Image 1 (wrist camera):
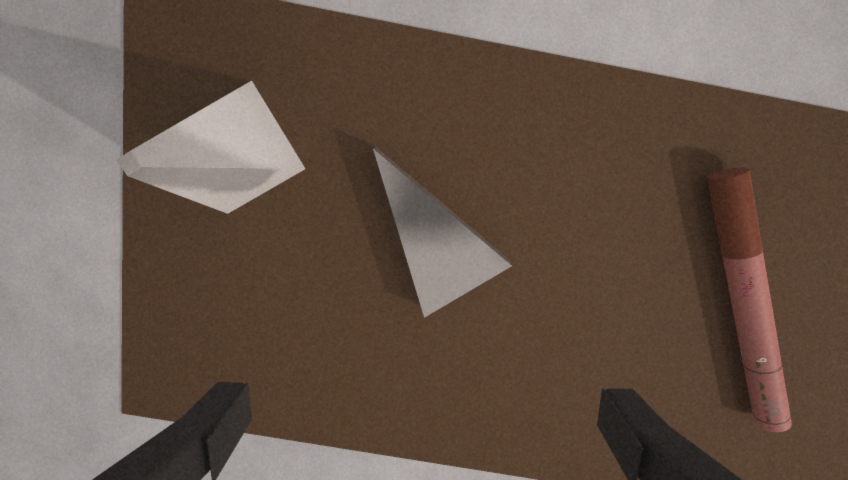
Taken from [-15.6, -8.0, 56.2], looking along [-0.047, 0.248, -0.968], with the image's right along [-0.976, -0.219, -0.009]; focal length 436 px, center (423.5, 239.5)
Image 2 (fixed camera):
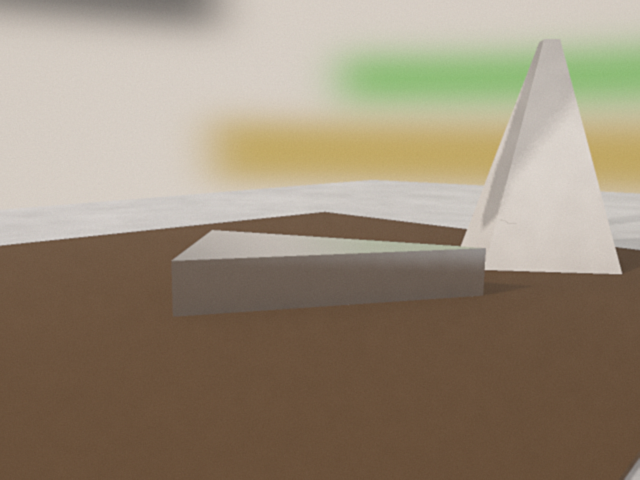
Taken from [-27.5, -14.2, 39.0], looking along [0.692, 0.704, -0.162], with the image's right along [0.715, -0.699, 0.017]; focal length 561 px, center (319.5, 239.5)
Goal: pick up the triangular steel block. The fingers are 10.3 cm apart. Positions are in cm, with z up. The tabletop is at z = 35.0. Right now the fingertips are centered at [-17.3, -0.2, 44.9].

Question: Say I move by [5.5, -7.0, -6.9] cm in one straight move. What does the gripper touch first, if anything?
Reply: The pyramid

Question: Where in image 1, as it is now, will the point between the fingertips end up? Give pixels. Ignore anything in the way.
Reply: [330, 124]

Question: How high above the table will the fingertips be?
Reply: 3.0 cm

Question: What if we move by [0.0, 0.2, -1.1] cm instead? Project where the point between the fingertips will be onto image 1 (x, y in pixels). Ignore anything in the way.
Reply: [423, 388]

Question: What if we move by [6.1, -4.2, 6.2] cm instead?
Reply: [29, 329]

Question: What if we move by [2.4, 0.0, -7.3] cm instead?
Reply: [374, 295]

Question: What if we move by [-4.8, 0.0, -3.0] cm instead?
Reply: [551, 378]
